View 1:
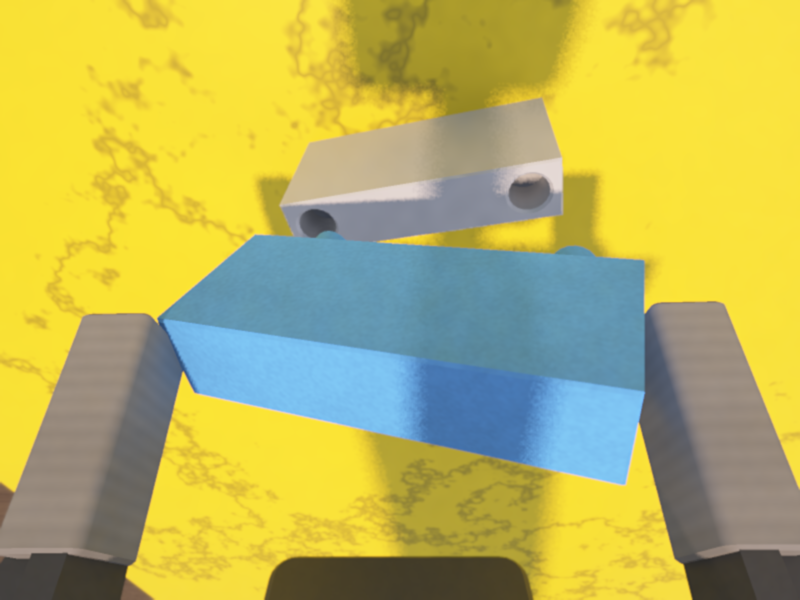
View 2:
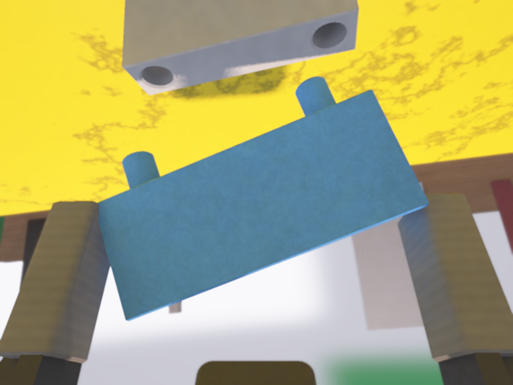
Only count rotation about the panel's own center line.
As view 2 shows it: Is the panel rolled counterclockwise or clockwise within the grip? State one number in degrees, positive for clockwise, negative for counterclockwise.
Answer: -5.9
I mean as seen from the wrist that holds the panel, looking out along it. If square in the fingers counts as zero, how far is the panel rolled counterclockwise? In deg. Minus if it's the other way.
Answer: 5.9
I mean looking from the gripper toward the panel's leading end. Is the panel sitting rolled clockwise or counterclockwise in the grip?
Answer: counterclockwise
